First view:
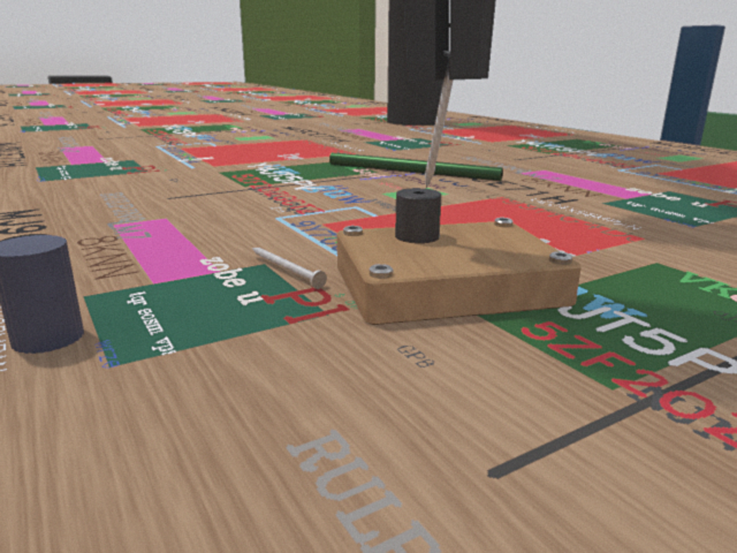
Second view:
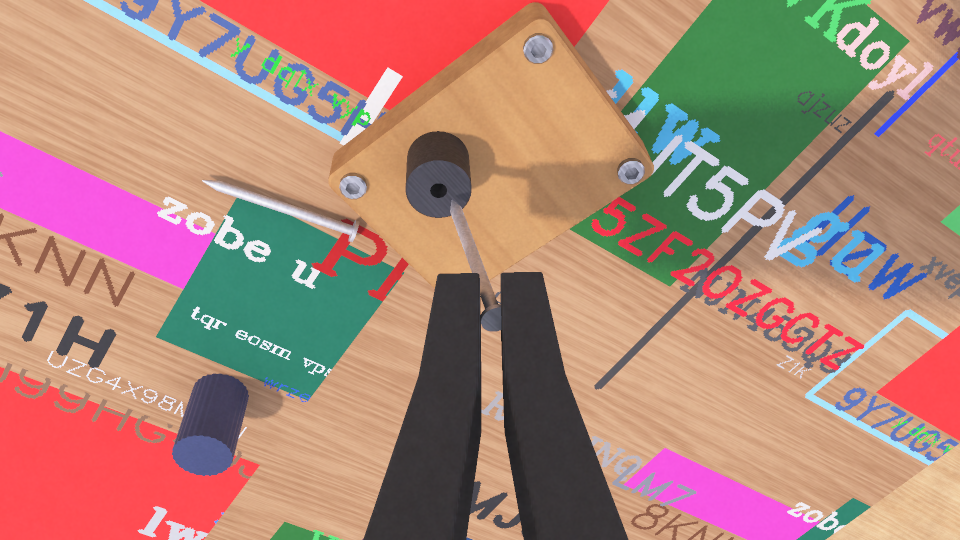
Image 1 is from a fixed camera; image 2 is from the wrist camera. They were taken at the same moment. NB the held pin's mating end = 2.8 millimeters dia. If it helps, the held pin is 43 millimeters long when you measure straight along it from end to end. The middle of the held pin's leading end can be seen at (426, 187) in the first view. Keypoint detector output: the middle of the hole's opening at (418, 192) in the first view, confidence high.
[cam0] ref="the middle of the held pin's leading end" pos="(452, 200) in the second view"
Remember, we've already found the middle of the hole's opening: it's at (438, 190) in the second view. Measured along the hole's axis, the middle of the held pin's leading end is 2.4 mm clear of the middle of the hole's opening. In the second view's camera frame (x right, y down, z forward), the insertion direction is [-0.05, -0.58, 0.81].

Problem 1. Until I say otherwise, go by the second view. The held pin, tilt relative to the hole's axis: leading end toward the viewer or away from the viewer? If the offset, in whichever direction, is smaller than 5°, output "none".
none
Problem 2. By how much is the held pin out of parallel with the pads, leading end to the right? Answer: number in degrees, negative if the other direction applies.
-13
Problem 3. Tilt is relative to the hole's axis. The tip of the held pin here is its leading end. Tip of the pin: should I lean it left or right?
Right.
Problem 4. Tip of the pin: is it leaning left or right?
Left.
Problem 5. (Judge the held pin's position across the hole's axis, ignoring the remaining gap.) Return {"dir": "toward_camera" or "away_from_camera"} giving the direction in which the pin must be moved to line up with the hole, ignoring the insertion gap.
{"dir": "toward_camera"}
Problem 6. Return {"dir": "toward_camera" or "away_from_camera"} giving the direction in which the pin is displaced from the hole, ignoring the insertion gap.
{"dir": "away_from_camera"}
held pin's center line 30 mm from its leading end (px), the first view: (445, 97)
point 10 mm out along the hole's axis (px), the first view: (420, 163)
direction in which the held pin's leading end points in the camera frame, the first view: [-0.15, 0.87, 0.47]
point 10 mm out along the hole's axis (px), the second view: (439, 212)
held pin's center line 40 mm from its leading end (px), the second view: (492, 309)
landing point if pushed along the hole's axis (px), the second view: (452, 195)
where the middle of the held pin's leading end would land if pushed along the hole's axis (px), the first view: (426, 194)
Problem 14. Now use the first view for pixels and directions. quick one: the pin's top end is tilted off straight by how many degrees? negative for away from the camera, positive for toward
+6°
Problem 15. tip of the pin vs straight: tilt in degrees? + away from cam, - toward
+6°
